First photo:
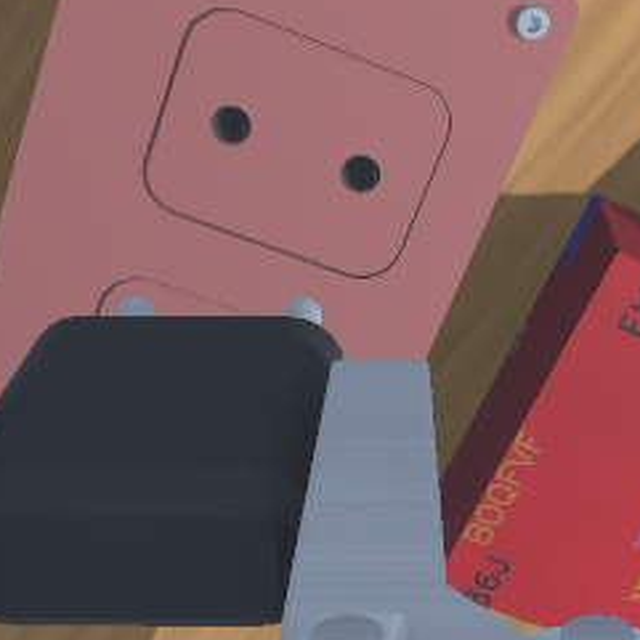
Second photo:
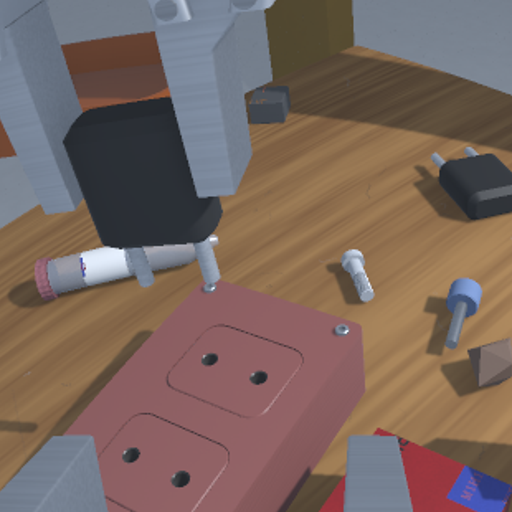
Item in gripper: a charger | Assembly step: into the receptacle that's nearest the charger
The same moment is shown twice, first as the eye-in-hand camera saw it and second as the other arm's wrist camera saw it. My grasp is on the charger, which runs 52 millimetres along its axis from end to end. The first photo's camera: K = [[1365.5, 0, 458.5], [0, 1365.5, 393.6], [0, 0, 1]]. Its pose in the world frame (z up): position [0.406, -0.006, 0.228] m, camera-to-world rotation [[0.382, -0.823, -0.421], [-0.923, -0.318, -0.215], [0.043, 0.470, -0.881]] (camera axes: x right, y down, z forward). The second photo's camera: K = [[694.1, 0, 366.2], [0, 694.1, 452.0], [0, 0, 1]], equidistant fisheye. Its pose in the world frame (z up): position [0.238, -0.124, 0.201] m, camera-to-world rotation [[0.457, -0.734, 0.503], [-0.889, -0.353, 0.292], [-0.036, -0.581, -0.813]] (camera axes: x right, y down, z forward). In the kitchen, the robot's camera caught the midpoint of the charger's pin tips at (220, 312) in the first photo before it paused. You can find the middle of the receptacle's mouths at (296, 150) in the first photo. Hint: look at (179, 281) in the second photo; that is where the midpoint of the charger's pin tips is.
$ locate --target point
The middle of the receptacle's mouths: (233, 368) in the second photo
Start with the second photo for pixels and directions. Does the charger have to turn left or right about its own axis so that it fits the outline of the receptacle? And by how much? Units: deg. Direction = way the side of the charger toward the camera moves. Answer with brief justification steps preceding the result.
Across its leading end, its midline runs from (140, 283) to (220, 279)
Matched to the receptacle, that would run from (148, 273) to (213, 290)
So it's rolled about 22° right
So: 22° left

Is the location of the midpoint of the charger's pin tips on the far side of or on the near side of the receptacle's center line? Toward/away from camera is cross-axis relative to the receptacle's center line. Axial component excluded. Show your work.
The second photo: leading end at (179, 281), receptacle at (233, 368)
The first photo: leading end at (220, 312), receptacle at (296, 150)
Let g be the gap along the axis, d the offset away from the second photo's camera, and s the offset to the right in the second photo
s ≈ -8.3 mm
In the second photo it looks 26.6 mm out along the axis: 0.7 g + 0.72 d + 0.02 s = 26.6
In the first photo it looks 19.9 mm out along the axis: 0.32 g - 0.75 d - 0.59 s = 19.9
Solving: g = 40.9 mm, d = -2.6 mm
So: Near side

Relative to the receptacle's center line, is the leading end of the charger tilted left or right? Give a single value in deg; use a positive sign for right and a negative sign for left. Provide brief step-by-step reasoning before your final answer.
Leading end at (179, 281)
50 mm back along its center line: (126, 116)
If it were straight, that would be at (134, 117)
The difference has a component of 7.8 px left
At about 4.43 px/mm, that's 7.8 / 4.43 = 1.8 mm
Its tail end leans asin(1.8 / 50) = 2° that way, so its leading end points right
So: 2

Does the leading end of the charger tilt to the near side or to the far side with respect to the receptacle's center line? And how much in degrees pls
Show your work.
If it were straight, the charger would be seen about 52° from end-on
It's seen about 54° from end-on
Its tail end leans 54 - 52 = 2° to the far side, so its leading end points to the near side
So: 2° to the near side
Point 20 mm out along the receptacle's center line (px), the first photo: (286, 199)
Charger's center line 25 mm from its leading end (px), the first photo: (180, 415)
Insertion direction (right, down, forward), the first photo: [-0.04, -0.47, 0.88]
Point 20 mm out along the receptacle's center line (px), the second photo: (221, 322)
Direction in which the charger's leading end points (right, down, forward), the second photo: [0.08, 0.60, 0.80]
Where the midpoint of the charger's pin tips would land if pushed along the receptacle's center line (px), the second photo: (210, 381)
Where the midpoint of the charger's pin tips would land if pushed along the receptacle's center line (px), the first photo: (252, 190)
